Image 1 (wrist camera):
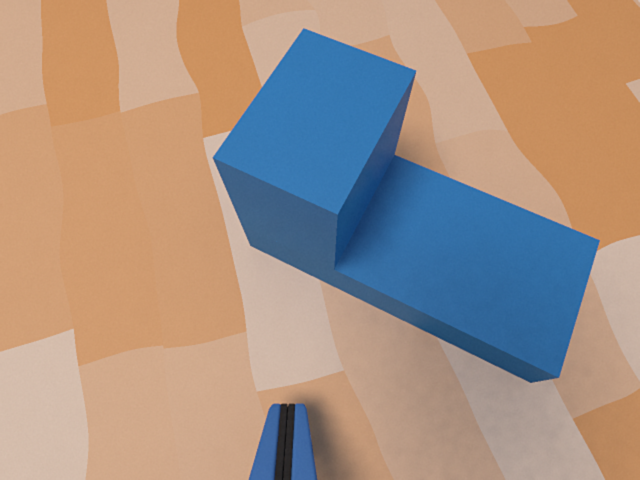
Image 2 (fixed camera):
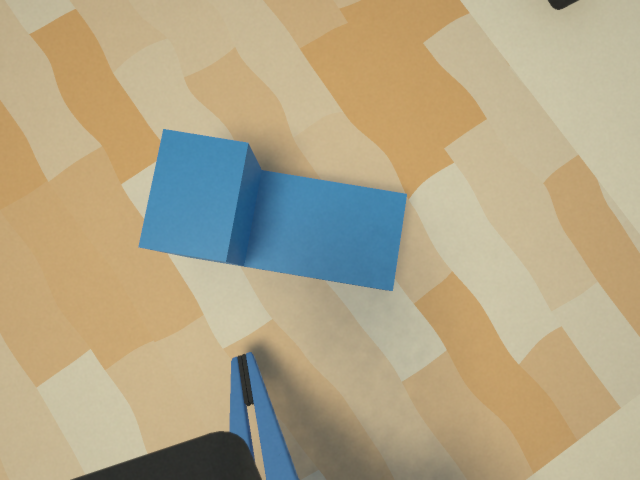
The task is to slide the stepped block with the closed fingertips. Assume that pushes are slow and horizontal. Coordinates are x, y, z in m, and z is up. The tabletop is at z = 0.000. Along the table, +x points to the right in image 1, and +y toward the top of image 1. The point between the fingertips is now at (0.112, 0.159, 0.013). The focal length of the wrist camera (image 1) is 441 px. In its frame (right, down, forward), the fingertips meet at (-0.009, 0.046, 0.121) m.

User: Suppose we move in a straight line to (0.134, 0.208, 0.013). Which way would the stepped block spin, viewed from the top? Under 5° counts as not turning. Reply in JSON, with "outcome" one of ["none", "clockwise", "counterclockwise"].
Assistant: {"outcome": "none"}

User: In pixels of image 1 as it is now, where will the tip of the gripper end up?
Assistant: (361, 243)

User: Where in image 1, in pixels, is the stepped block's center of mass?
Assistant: (378, 210)

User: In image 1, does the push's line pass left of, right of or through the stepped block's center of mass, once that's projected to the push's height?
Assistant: Through it

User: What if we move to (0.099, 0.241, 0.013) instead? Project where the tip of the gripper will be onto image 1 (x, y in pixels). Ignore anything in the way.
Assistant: (256, 154)

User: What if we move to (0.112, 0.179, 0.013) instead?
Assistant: (289, 334)

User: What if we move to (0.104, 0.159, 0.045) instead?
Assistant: (236, 403)

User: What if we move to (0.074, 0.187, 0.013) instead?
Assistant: (162, 308)

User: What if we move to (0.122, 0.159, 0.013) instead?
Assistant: (322, 407)

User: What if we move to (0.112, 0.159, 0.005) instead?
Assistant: (290, 408)

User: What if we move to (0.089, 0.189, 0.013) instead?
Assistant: (213, 301)
